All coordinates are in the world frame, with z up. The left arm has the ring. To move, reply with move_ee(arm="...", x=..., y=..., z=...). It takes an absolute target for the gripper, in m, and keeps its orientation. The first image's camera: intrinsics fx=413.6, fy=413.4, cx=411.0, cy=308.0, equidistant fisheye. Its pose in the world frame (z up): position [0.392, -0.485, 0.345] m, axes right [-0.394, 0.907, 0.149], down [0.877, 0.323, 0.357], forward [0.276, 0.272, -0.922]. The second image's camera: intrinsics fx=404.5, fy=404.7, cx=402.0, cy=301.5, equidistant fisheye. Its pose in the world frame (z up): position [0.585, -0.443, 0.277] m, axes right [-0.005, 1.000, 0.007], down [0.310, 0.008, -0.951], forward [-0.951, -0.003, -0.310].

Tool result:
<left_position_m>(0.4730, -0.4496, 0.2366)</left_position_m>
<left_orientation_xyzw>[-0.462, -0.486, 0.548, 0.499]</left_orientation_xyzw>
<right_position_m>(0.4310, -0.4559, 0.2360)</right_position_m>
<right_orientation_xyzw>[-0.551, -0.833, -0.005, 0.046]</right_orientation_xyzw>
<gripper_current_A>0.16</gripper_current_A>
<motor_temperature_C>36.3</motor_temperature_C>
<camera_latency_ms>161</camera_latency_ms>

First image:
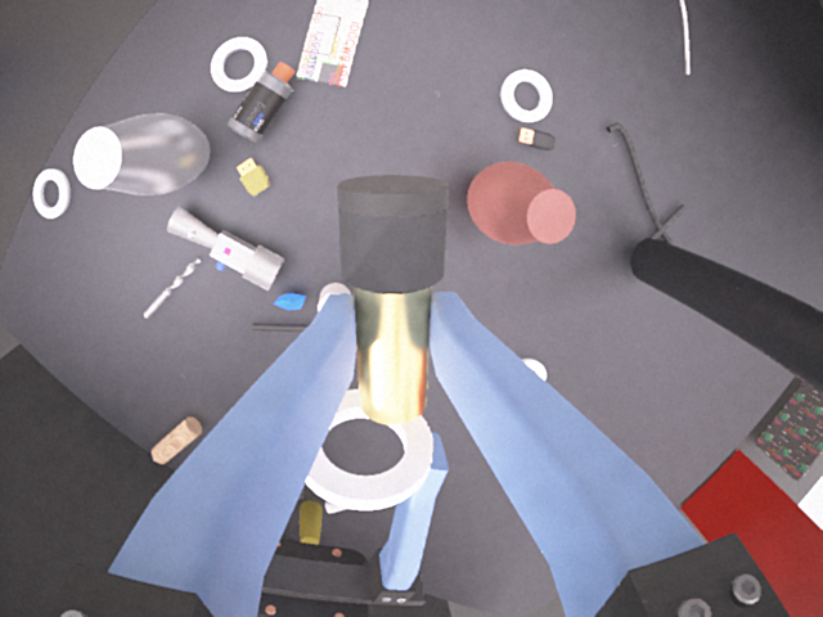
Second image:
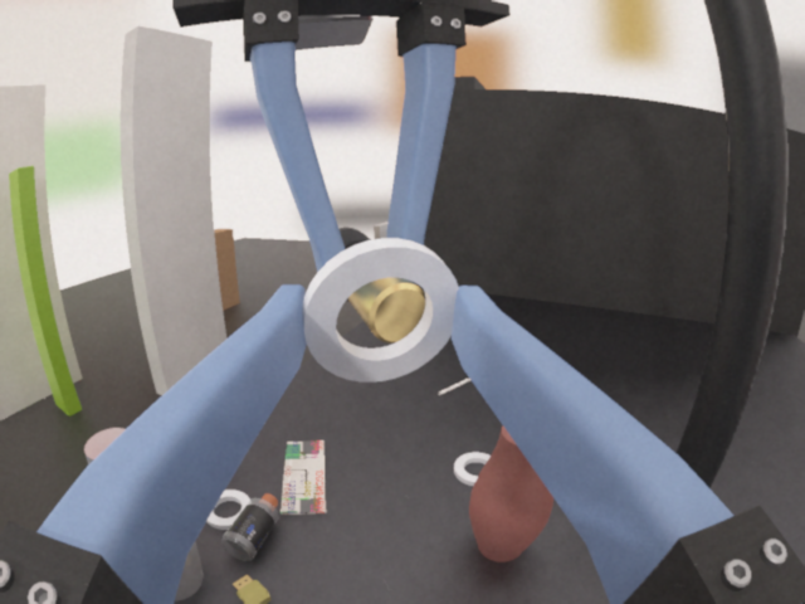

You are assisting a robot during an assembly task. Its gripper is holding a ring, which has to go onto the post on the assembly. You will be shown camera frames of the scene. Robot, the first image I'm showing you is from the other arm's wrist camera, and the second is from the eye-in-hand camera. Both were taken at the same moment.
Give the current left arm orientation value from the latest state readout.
[-0.462, -0.486, 0.548, 0.499]
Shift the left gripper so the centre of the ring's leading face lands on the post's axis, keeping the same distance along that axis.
move_ee(arm="left", x=0.4683, y=-0.4401, z=0.2297)
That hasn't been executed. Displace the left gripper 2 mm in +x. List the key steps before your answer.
Now at (0.4730, -0.4496, 0.2366)
Move by (0.0020, 0.0000, 0.0000)
x: 0.4730 + 0.0020 = 0.4750
y: -0.4496 + 0.0000 = -0.4496
z: 0.2366 + 0.0000 = 0.2366
So: move_ee(arm="left", x=0.4750, y=-0.4496, z=0.2366)
